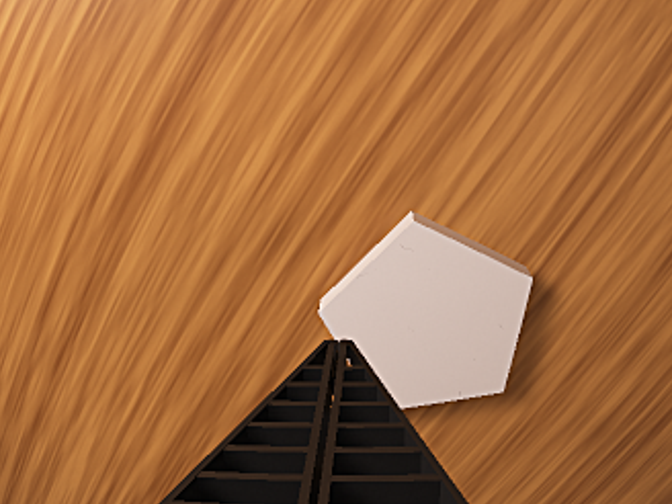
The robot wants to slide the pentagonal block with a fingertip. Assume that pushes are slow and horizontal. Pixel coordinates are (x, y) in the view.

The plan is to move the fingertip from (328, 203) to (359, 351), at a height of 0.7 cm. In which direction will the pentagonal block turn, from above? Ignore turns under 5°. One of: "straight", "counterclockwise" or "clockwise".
counterclockwise
